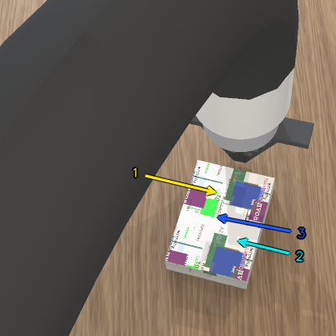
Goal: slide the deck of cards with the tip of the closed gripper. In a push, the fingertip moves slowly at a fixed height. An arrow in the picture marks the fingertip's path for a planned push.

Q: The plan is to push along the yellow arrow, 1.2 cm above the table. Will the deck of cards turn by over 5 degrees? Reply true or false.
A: true
